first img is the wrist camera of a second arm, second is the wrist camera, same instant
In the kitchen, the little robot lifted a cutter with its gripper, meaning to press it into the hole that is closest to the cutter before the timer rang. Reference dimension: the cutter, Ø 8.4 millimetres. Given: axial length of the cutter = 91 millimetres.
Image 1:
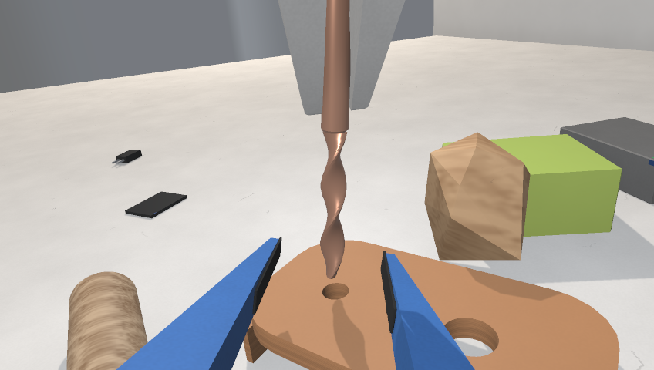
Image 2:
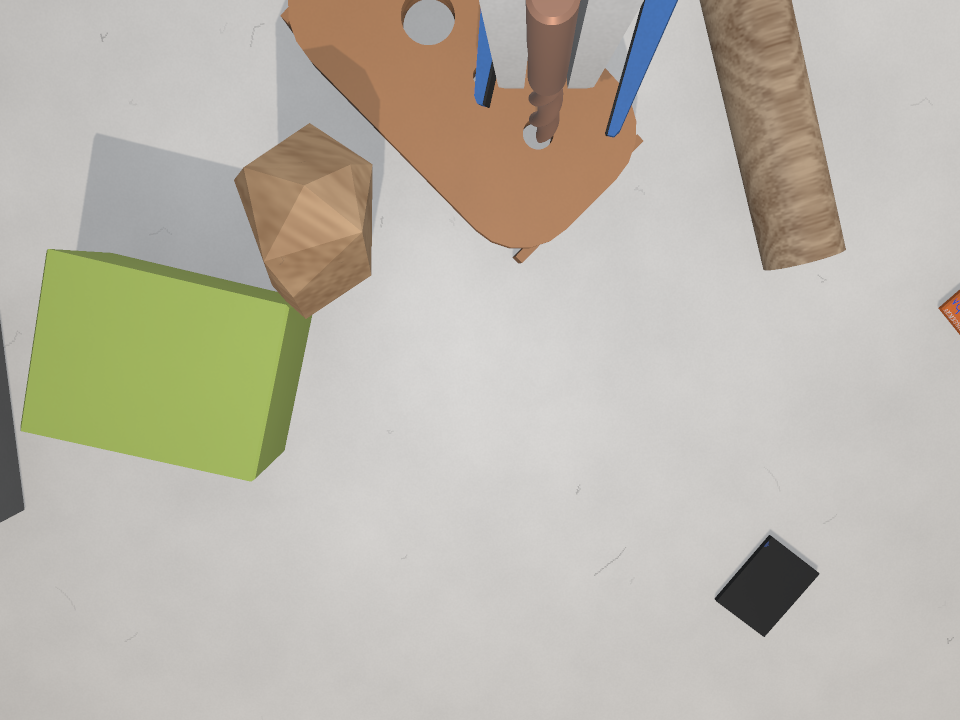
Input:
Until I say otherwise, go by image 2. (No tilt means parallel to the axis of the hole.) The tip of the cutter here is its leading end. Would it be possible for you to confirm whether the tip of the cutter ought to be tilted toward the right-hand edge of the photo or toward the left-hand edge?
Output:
It ought to be tilted toward the left-hand edge.
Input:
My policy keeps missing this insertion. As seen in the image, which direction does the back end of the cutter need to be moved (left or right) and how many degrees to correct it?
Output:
Right, 6 degrees
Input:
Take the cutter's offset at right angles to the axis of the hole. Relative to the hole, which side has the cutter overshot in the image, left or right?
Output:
Right
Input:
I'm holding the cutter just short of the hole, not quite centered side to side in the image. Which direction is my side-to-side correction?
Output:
Leftward.
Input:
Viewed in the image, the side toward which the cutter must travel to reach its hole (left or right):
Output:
Left
